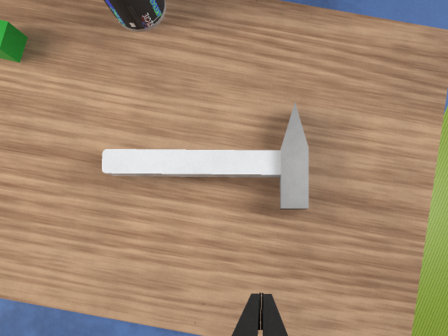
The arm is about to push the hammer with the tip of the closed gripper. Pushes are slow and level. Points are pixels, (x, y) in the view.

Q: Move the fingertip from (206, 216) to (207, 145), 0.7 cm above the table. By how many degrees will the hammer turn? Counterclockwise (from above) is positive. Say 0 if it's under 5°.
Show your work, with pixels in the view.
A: In the view, it goes mostly up.
The center of mass is at (283, 167).
The push's line passes left of the center of mass.
Pushing up, left of the center of mass, turns it clockwise.
Answer: -22
